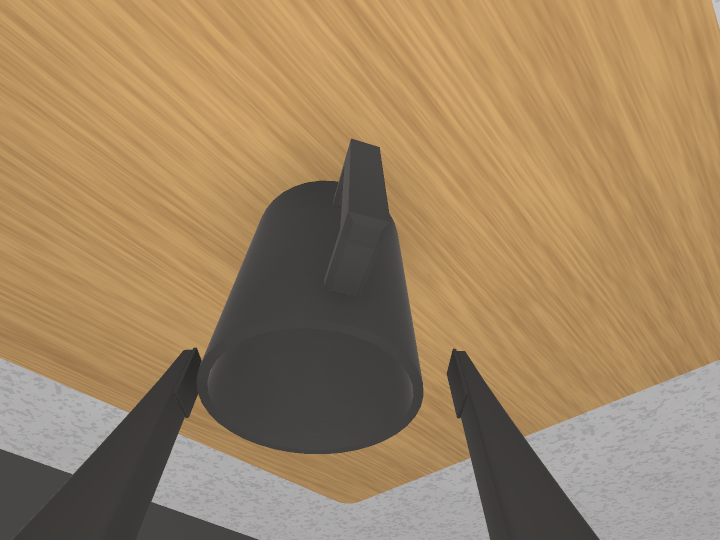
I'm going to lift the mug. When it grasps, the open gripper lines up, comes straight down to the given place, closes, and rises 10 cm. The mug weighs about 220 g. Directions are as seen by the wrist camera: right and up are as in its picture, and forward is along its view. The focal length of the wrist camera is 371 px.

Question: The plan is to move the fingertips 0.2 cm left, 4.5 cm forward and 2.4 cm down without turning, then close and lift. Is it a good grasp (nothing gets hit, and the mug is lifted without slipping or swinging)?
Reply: No.

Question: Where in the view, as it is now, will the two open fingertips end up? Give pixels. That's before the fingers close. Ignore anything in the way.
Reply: (236, 386) and (422, 387)

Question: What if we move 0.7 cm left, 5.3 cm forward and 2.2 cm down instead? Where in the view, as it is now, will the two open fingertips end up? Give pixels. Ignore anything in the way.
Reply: (233, 377) and (411, 378)

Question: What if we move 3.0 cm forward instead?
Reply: (230, 343) and (433, 344)

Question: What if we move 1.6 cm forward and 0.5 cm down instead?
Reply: (218, 364) and (440, 364)

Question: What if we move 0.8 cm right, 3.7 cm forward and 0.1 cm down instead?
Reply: (253, 343) and (448, 344)

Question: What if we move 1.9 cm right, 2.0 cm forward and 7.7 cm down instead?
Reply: (267, 533) and (481, 532)

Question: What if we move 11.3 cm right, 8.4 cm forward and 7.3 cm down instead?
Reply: (454, 449) and (606, 449)

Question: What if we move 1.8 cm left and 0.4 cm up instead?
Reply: (151, 348) and (399, 349)

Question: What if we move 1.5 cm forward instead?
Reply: (217, 351) and (440, 352)
